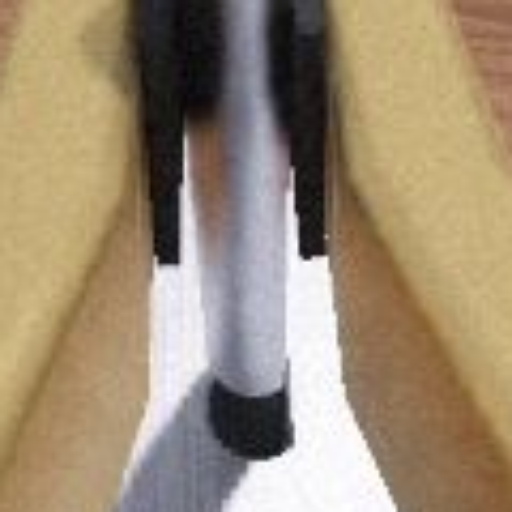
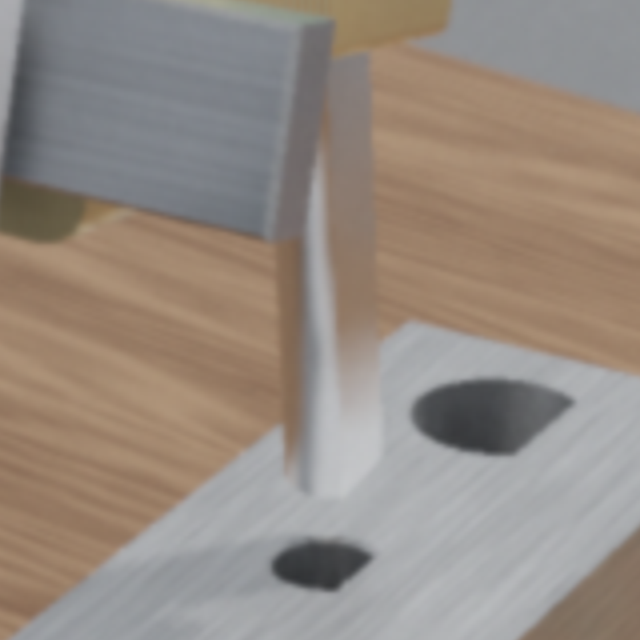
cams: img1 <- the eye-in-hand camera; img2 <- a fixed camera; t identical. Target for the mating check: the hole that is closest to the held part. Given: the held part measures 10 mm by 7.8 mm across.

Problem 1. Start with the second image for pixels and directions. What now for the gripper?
Swing the held part's top 3° right and 6° away from the camera, pivoting on its tip. Move the held part 1 mm left and 2 mm towards the camera. Then slide it straight in.
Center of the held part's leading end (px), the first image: (254, 344)
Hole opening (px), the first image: (257, 402)
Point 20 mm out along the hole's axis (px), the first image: (255, 311)
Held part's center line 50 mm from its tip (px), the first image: (248, 112)
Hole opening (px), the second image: (326, 562)
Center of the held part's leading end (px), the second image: (336, 470)
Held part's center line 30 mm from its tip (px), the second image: (326, 200)
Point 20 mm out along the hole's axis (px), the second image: (330, 377)
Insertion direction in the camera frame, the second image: [0.04, 0.91, 0.41]
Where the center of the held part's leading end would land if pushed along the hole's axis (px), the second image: (334, 554)
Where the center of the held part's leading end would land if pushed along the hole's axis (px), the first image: (255, 383)

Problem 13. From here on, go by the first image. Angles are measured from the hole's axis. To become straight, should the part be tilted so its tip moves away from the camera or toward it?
It should be tilted so its tip moves toward the camera.

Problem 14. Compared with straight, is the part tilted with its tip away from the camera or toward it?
It's tilted with its tip away from the camera.
